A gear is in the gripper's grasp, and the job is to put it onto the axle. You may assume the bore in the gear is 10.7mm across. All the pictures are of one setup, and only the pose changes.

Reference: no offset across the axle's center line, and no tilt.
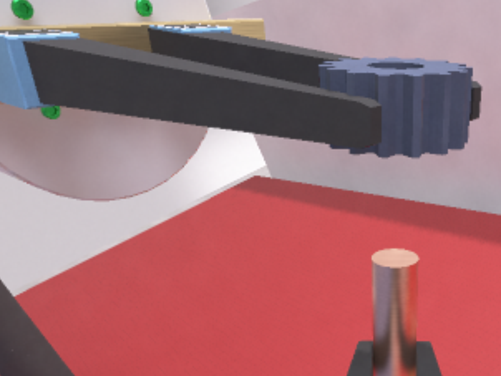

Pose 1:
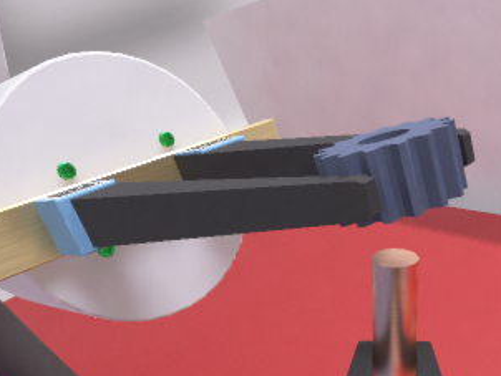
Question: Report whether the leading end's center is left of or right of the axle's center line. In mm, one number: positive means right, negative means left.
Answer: 1.0
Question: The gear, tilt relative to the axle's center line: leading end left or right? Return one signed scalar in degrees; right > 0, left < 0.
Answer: 15
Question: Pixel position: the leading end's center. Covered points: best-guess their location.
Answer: (400, 202)
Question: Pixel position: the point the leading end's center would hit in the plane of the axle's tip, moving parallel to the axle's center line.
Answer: (399, 259)

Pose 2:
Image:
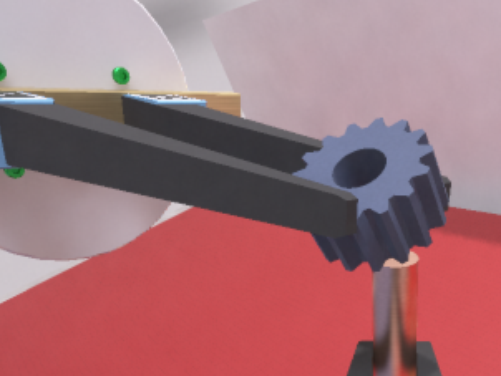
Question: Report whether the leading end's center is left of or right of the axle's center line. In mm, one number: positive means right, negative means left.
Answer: -2.9
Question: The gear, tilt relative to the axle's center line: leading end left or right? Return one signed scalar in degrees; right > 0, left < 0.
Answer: 18
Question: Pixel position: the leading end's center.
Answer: (381, 218)
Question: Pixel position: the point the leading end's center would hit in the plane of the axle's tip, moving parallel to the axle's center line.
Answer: (381, 264)

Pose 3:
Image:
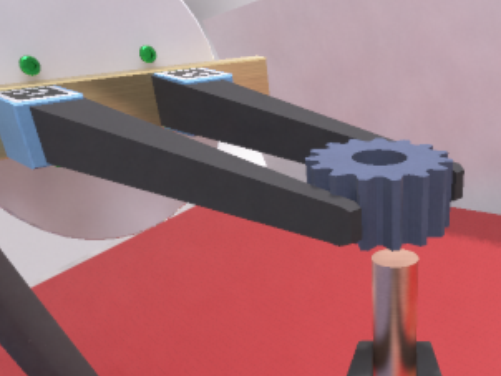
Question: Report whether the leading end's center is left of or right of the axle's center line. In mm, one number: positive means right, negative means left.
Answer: -3.1
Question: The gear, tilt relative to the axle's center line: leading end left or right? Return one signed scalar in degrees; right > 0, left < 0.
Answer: 0
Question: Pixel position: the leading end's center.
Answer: (380, 222)
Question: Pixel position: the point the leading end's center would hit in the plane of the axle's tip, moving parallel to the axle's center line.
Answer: (380, 264)

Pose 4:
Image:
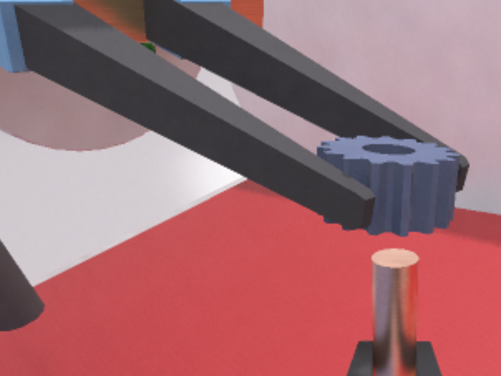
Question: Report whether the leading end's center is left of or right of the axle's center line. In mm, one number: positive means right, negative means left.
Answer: -2.0
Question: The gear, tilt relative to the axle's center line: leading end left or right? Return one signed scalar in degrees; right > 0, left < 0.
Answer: -3
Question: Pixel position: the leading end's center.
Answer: (385, 214)
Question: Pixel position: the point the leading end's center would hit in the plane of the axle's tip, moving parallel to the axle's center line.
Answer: (385, 257)

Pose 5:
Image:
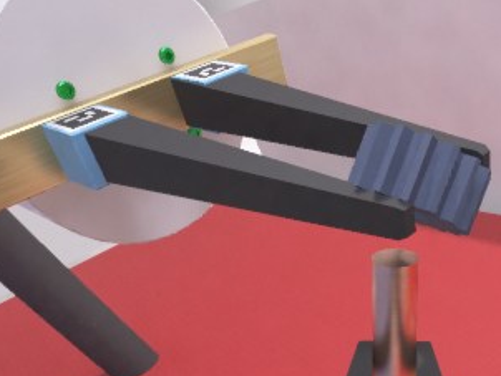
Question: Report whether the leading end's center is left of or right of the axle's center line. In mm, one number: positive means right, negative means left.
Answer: 2.5
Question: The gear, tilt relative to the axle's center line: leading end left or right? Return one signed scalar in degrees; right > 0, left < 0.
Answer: -20
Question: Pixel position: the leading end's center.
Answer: (407, 211)
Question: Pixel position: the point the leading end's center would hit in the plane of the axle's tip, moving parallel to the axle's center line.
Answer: (406, 252)

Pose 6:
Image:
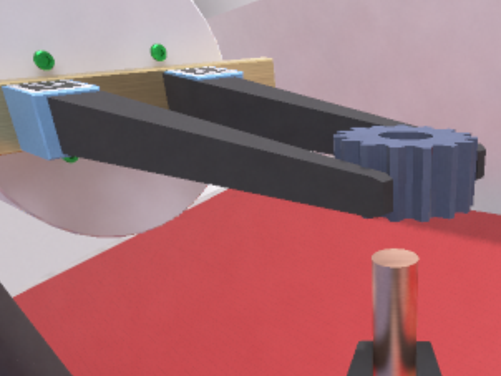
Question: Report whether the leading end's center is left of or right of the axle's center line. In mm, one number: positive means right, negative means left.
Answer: 1.9
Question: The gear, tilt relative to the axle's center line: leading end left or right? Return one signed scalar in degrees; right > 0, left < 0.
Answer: 0
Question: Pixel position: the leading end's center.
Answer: (404, 203)
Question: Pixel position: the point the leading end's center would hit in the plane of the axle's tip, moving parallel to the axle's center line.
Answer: (403, 258)

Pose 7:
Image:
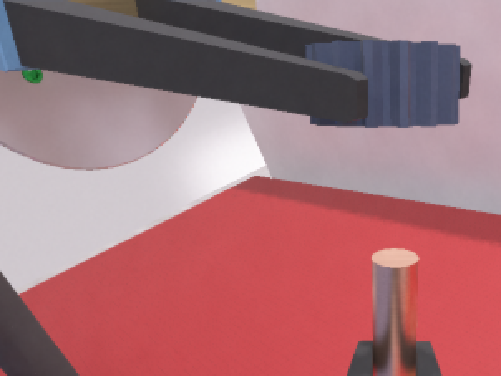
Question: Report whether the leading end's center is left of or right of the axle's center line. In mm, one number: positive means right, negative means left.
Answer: -2.1
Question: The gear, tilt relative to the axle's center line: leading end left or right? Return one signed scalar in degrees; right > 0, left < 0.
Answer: 1
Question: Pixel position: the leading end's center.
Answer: (384, 123)
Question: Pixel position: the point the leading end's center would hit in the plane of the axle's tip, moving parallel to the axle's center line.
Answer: (385, 258)
